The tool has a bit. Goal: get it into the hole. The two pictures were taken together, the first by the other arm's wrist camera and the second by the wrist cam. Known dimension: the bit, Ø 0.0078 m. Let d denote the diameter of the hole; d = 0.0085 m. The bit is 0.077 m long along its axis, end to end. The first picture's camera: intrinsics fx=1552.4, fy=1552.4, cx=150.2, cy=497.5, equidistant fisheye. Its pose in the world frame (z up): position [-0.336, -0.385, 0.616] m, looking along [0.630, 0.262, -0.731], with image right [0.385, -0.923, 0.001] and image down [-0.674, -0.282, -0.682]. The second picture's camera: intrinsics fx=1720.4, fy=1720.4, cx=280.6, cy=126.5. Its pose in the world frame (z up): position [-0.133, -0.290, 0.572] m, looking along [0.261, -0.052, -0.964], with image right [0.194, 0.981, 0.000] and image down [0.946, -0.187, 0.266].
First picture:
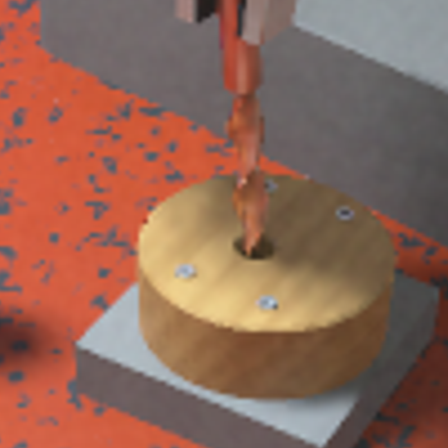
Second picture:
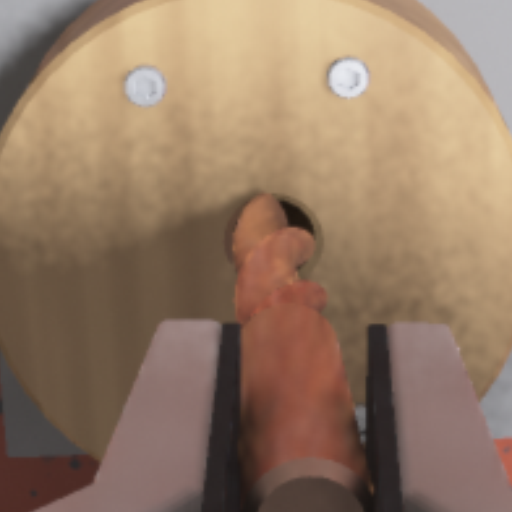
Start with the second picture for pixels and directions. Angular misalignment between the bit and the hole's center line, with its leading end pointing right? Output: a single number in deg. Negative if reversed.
-2

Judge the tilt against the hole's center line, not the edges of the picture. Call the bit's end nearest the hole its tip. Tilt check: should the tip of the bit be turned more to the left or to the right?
right

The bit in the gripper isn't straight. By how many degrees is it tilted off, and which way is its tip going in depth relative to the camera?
6°, tip away from the camera

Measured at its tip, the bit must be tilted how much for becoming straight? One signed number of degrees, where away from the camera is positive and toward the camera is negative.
-6°

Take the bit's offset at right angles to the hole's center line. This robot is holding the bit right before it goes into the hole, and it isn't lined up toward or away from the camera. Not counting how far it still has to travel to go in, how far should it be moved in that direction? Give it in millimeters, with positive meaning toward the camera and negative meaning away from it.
-2.3 mm

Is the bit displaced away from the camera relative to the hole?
No

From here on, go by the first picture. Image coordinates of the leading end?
(252, 241)

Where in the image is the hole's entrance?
(256, 245)

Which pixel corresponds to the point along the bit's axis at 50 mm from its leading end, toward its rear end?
(240, 54)

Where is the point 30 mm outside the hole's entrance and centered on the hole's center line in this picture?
(262, 133)

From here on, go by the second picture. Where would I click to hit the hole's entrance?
(273, 241)

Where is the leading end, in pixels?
(271, 229)

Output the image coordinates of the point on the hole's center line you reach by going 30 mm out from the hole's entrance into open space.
(272, 358)

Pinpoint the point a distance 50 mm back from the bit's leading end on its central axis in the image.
(291, 381)

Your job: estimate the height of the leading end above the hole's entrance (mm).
2.9 mm

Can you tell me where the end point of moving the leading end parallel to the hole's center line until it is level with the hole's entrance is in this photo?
(271, 220)

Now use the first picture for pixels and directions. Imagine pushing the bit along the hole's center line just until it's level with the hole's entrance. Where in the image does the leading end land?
(251, 251)

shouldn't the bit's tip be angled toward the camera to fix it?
yes
